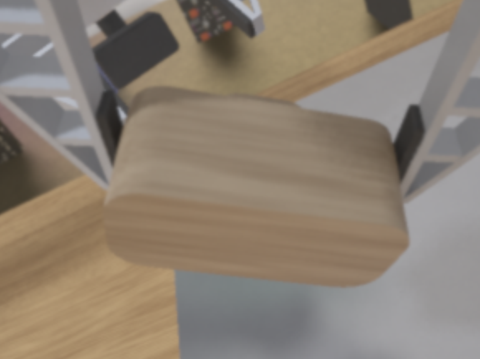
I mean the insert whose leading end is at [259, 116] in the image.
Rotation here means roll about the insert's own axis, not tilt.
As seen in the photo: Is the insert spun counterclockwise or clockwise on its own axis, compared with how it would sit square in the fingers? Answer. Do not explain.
Clockwise

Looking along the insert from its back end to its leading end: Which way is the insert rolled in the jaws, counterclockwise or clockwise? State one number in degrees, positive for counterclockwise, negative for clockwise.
-8.9
